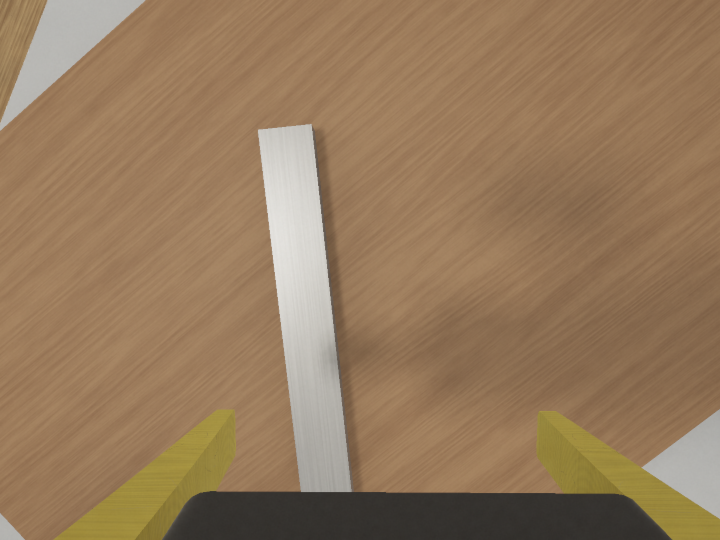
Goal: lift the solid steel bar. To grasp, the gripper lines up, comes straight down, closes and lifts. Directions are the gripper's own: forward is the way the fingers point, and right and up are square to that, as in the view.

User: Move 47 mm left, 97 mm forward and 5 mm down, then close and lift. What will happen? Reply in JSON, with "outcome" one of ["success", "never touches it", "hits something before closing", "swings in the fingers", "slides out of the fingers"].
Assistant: {"outcome": "success"}

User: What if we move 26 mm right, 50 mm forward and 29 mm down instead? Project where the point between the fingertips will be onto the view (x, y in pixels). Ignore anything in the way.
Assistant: (438, 447)

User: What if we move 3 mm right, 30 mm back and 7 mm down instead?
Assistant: (401, 509)
